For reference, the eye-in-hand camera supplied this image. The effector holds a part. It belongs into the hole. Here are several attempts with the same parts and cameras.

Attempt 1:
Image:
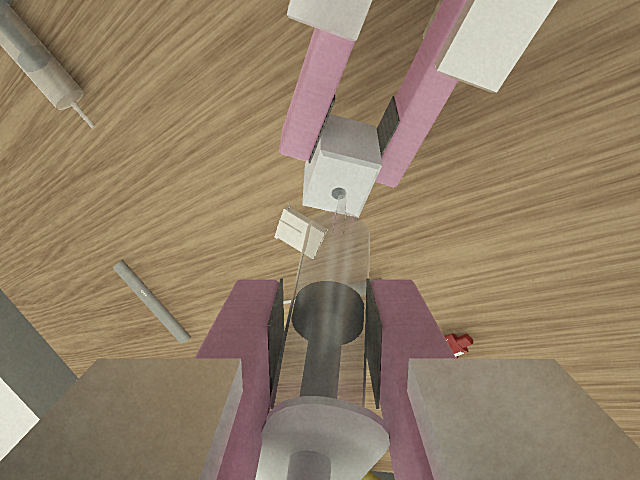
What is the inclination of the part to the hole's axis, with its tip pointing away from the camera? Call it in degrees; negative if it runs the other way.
5

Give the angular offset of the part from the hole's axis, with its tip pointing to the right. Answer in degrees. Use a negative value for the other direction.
5

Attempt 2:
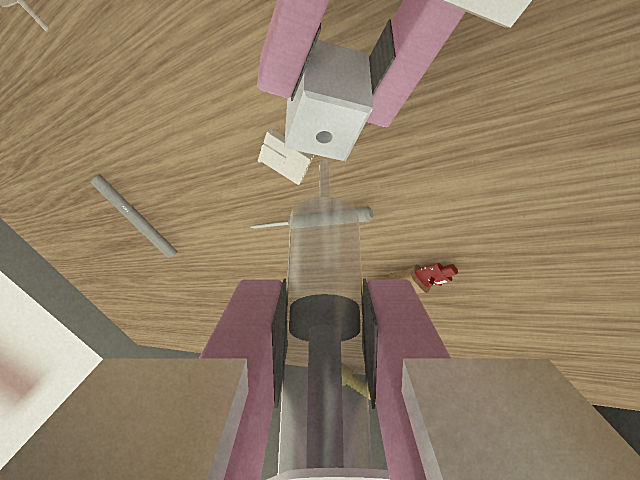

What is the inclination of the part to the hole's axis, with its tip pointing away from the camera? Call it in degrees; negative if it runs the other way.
0

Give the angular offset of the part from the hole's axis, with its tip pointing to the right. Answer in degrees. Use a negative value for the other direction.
0

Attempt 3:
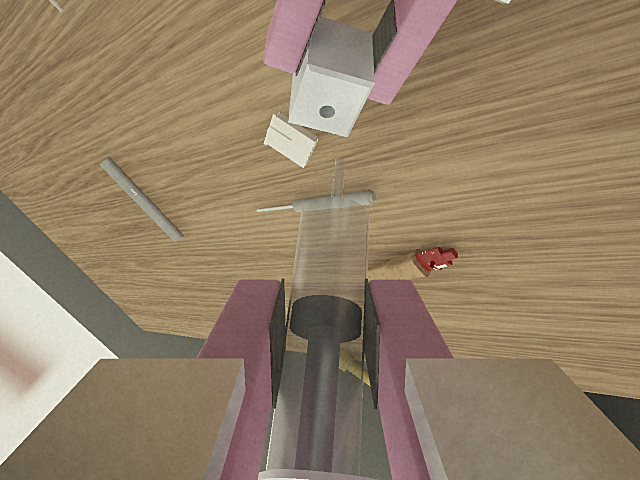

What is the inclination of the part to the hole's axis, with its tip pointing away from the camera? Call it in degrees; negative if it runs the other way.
-1

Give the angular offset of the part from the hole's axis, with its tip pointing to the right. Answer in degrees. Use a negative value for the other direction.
3

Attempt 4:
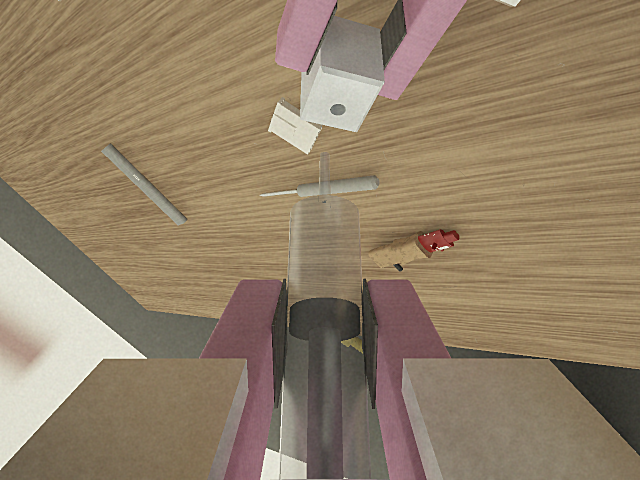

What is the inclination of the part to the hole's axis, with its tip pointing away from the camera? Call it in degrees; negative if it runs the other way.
0

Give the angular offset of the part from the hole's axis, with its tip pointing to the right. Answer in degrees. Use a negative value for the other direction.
0

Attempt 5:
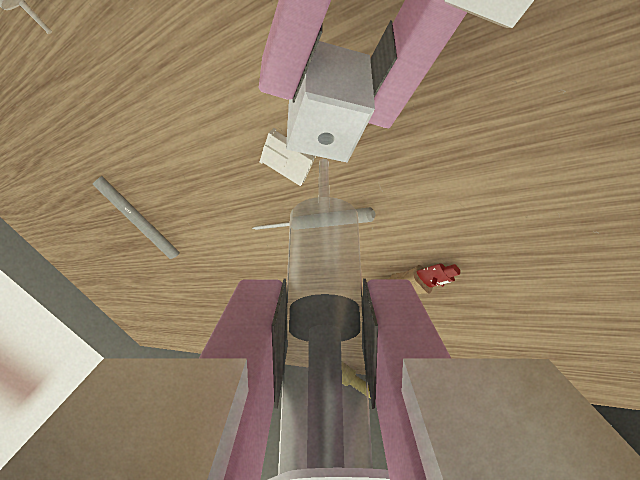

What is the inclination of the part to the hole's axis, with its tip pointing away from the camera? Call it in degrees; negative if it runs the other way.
0

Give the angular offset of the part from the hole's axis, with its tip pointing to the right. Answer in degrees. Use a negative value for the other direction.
0

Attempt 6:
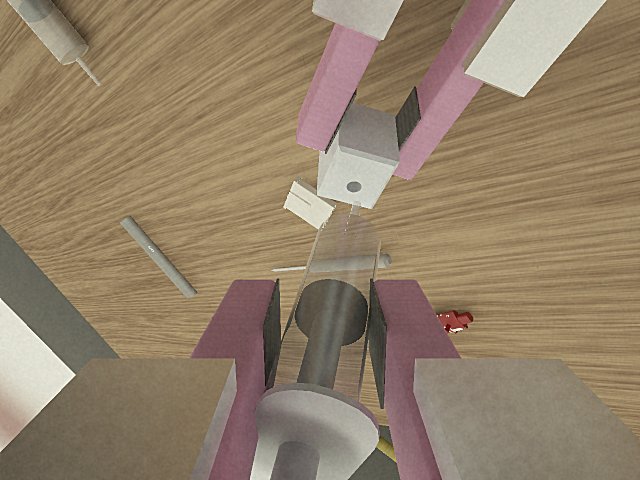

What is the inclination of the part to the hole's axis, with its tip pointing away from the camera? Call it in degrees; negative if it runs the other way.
15

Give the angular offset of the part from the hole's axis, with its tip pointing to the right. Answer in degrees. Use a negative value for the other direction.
7

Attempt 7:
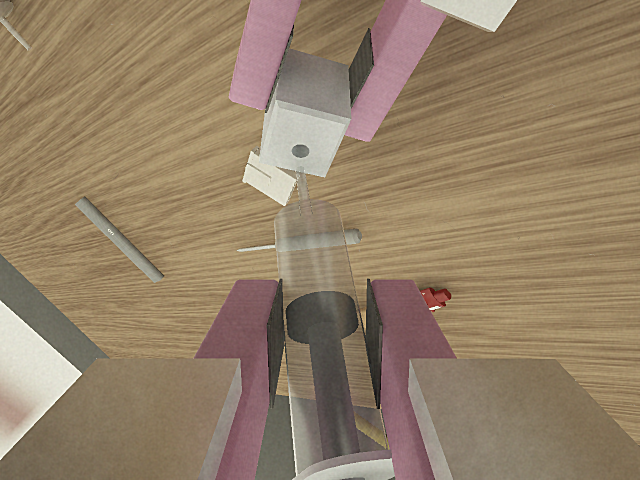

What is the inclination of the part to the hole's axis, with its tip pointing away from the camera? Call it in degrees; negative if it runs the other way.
1

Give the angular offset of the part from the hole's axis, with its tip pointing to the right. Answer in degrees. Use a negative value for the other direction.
-8

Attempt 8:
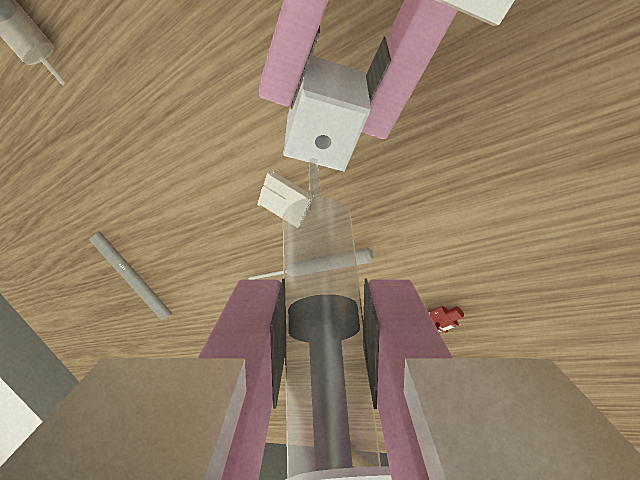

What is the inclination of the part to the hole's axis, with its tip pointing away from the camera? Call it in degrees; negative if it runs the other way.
-13

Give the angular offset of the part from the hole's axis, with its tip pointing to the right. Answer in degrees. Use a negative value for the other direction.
-4
